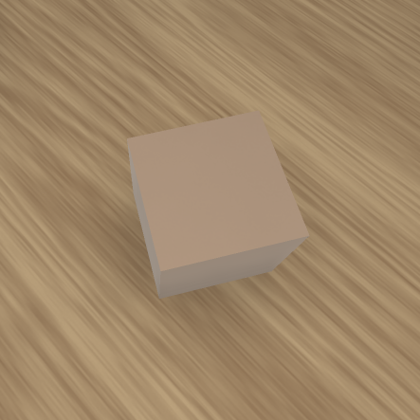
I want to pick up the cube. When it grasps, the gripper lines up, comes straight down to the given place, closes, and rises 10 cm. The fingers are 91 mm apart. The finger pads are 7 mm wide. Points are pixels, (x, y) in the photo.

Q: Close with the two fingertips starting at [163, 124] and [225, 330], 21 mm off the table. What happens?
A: It's held firmly, and lifts cleanly.
